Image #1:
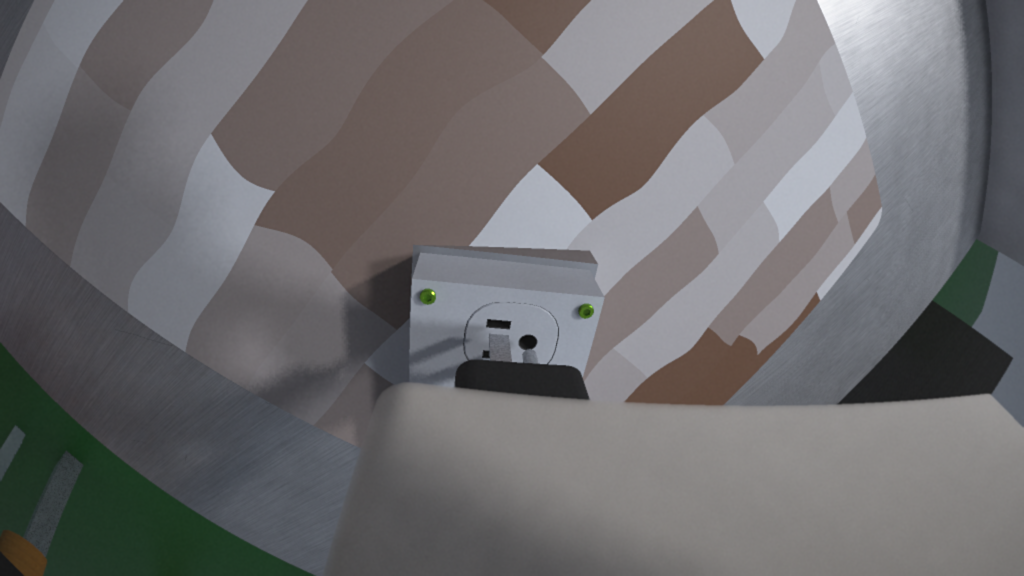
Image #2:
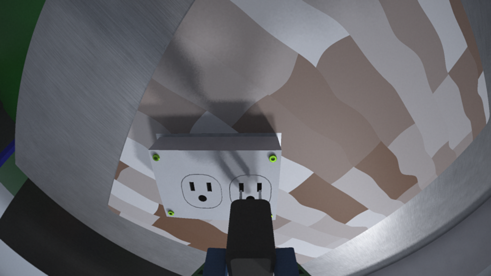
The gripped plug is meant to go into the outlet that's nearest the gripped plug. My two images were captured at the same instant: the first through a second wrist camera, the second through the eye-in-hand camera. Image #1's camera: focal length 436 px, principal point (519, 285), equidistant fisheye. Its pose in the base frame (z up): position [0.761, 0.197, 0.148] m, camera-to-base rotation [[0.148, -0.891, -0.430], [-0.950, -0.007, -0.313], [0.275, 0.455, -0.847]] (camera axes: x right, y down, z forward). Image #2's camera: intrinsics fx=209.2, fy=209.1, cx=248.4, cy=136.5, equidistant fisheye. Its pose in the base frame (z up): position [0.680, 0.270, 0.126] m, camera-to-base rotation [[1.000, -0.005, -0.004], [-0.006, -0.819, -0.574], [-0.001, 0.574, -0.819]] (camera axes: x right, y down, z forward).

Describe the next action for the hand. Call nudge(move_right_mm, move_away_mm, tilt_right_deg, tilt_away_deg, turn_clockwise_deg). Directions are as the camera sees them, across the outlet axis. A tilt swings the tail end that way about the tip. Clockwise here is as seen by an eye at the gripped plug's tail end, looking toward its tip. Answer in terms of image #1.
nudge(0.3, 0.1, 0, 0, 0)
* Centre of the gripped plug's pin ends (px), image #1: (511, 352)
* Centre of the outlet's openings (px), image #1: (511, 341)
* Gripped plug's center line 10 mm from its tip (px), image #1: (514, 371)
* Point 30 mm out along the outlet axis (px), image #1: (518, 398)
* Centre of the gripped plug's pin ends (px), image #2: (250, 199)
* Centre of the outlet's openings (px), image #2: (250, 193)
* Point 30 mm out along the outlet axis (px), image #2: (250, 223)
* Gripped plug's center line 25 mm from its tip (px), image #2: (250, 225)
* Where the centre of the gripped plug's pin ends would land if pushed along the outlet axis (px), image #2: (250, 192)
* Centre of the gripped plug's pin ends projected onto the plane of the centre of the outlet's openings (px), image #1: (510, 341)
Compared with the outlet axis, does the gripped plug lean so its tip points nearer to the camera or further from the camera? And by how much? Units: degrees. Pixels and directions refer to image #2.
0.3° nearer
